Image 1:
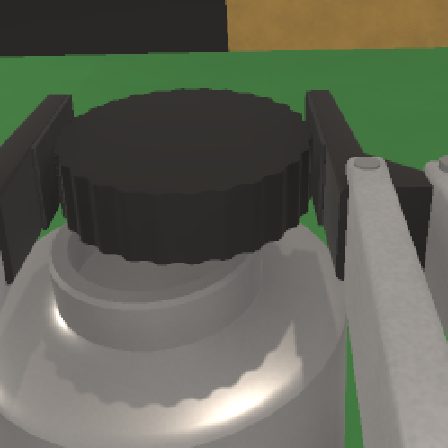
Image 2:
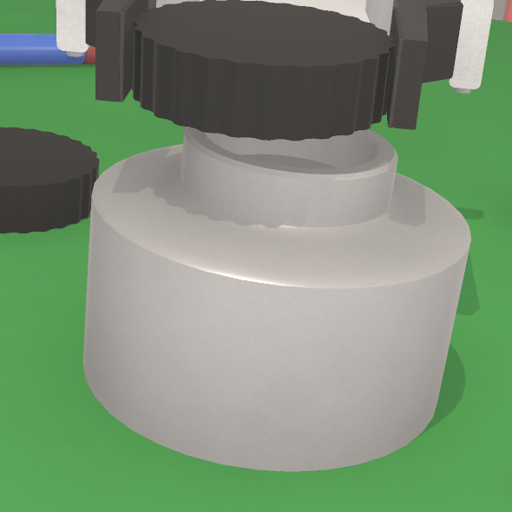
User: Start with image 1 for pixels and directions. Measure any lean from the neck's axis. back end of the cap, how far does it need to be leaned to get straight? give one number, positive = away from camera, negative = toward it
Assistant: -2°
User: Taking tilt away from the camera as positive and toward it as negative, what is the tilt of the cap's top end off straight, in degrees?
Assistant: +2°
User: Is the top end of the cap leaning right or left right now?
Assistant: Right
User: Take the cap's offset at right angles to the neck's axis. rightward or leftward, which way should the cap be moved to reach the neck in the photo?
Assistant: leftward
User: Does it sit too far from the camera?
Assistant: Yes.
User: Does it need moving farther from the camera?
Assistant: No.
